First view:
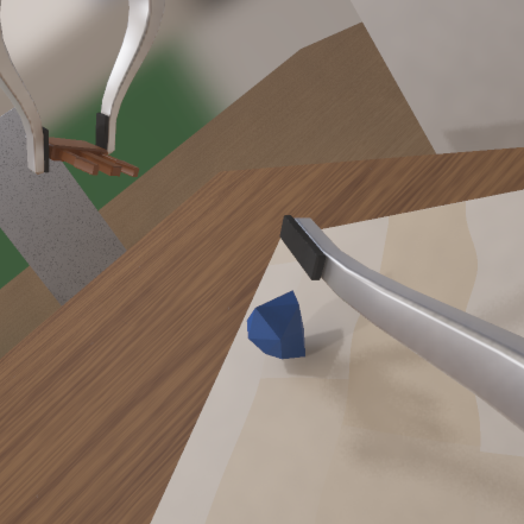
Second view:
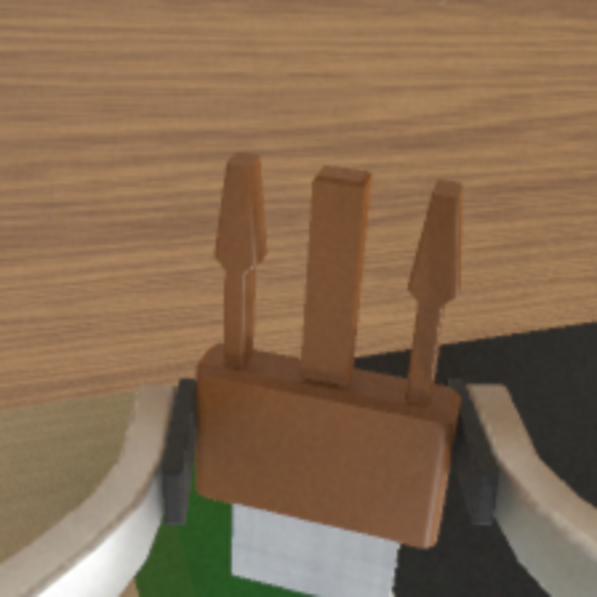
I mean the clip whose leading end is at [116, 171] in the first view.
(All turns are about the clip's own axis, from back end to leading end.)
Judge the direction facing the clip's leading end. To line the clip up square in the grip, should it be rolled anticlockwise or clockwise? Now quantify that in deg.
Anticlockwise, 17°

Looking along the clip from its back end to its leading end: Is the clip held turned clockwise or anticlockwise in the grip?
Anticlockwise

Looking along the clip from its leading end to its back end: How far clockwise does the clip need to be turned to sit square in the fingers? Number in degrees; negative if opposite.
-17
